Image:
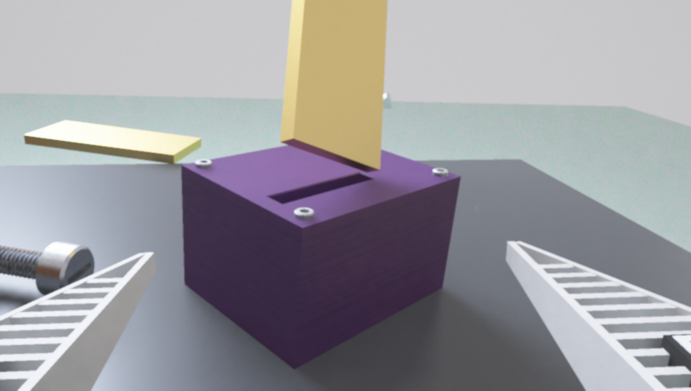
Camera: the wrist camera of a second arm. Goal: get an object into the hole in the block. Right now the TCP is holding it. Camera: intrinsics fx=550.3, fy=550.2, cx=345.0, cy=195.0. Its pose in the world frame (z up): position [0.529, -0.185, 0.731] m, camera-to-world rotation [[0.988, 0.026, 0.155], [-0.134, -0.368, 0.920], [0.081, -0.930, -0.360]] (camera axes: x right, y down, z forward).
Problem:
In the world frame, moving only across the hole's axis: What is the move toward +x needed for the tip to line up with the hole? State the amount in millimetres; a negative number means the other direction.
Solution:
-2.2

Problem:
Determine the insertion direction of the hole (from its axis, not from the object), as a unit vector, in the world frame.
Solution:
[0.00, 0.00, -1.00]

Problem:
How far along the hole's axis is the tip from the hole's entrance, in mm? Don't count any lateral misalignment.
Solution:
10.0 mm

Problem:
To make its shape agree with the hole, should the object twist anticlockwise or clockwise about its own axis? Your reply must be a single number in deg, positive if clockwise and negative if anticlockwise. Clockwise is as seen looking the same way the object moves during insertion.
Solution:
-1

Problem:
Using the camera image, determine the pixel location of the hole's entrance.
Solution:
(324, 186)

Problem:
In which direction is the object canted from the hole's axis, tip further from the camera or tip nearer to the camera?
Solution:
Nearer

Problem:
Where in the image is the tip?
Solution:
(333, 157)

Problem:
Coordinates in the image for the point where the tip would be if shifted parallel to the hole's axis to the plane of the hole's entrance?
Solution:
(331, 186)

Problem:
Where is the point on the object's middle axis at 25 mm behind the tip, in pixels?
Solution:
(338, 85)

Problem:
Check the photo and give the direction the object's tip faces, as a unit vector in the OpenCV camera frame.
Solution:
[-0.06, 0.97, -0.22]

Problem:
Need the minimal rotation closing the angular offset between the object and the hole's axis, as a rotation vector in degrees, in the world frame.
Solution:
[33, -4, 0]
